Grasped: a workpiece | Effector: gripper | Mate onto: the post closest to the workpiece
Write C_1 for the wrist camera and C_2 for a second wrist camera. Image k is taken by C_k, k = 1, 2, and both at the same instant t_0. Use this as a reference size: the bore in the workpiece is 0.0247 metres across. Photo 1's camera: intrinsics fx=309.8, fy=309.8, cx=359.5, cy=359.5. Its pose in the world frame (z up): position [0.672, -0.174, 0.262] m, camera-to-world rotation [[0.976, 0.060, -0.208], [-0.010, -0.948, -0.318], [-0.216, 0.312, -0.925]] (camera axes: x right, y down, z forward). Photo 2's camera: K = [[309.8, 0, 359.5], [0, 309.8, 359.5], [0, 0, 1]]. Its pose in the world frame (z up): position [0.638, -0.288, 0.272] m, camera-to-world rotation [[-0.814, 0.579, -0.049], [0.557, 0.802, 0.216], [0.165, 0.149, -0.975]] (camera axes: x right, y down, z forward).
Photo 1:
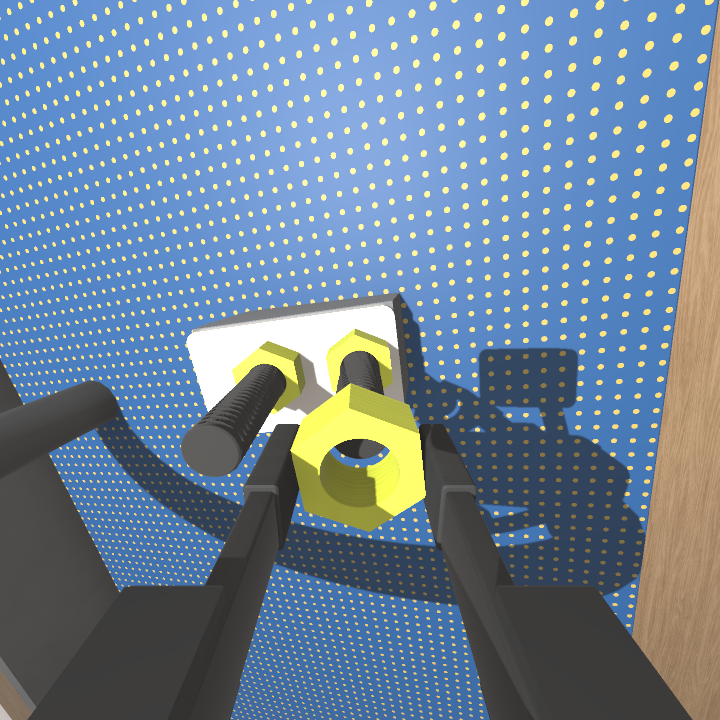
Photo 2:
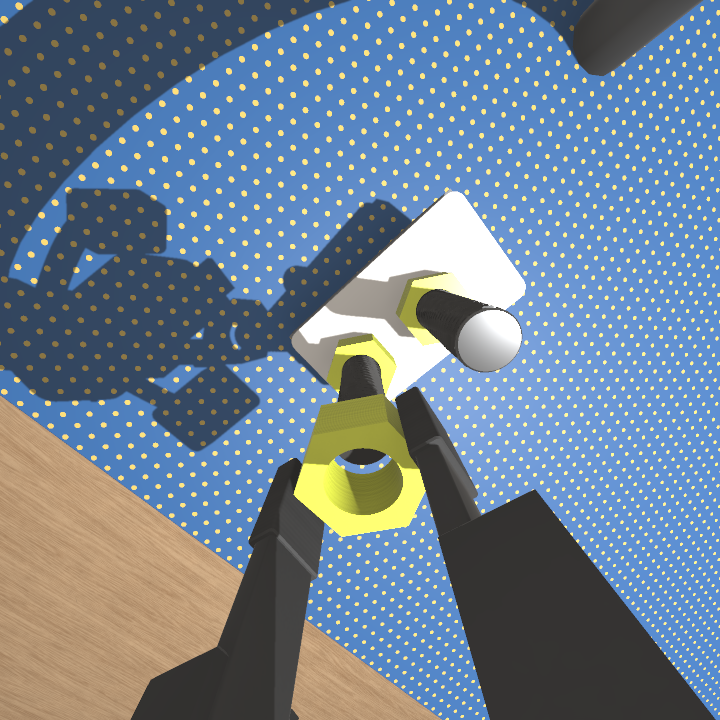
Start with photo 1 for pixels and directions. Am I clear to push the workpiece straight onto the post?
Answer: Yes. It's lined up and straight, so guide it straight on.
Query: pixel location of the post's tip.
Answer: (359,433)
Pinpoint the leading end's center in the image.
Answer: (359,438)
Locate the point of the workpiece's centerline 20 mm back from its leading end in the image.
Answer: (359,473)
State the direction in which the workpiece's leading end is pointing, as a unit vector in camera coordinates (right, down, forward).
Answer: [0.00, -0.29, 0.96]
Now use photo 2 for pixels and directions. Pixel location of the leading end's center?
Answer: (362,445)
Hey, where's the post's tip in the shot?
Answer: (362,440)
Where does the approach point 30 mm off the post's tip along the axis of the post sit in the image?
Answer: (363,496)
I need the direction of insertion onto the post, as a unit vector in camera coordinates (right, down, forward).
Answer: [0.00, -0.29, 0.96]
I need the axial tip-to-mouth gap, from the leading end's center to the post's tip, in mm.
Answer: 4 mm
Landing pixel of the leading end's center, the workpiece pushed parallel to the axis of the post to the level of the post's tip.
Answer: (362,440)
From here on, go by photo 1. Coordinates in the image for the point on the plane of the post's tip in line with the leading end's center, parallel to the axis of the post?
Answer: (359,433)
